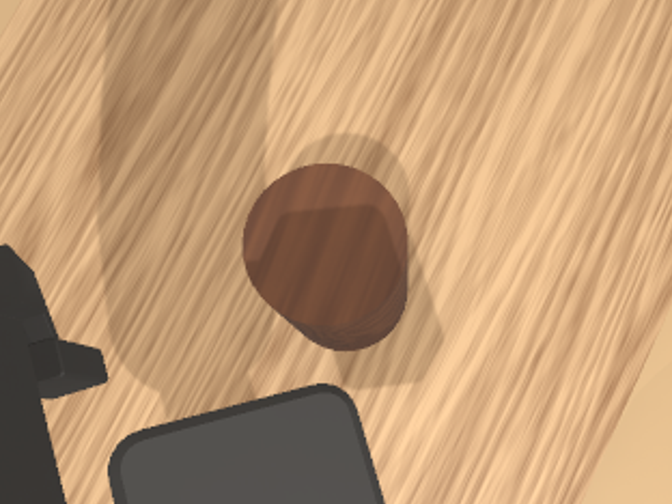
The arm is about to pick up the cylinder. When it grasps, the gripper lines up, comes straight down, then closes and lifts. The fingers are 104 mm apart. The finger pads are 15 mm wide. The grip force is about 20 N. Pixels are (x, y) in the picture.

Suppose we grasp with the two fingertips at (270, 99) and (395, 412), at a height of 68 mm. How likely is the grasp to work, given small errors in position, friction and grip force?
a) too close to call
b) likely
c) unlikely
b
